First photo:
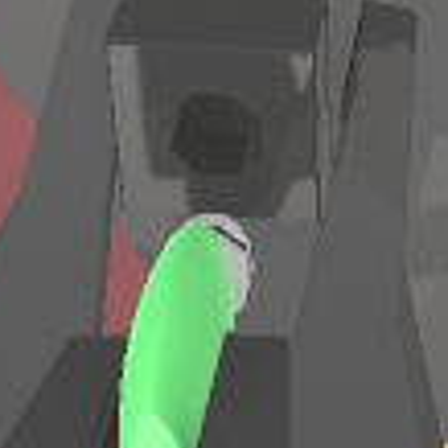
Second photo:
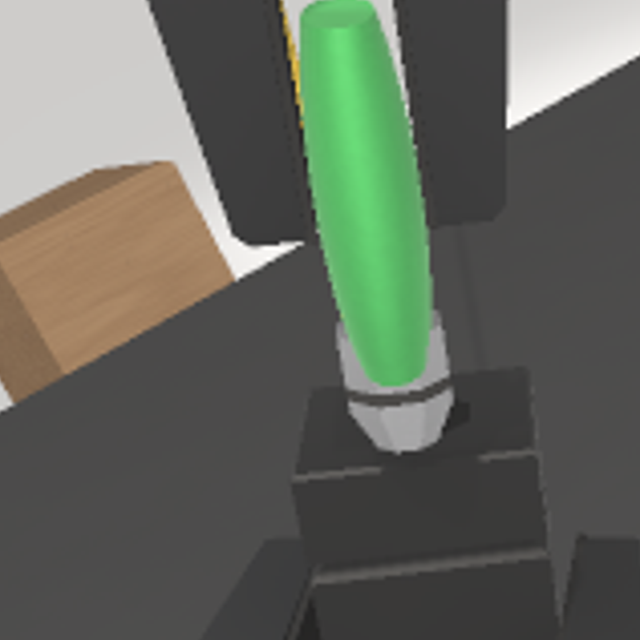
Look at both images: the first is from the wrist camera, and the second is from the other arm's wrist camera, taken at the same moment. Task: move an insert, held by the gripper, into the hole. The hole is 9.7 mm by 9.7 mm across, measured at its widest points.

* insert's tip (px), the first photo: (216, 232)
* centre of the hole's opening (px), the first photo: (215, 135)
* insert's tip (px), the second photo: (408, 439)
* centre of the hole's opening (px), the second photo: (416, 417)
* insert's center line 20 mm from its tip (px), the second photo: (371, 214)
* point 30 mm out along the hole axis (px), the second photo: (364, 90)
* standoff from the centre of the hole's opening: 2.4 mm
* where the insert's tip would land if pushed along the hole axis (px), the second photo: (412, 464)
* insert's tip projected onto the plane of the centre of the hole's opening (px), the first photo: (219, 219)
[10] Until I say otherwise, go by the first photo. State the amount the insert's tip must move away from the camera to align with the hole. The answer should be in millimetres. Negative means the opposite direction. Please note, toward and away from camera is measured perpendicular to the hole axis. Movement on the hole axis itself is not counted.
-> -10.2
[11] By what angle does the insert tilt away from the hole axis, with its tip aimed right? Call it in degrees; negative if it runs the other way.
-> 0
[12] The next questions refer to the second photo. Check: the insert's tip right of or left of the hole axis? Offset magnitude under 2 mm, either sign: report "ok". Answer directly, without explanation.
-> ok
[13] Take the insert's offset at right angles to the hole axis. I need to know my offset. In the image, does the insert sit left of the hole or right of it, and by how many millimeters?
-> Left of it, 1.0 mm
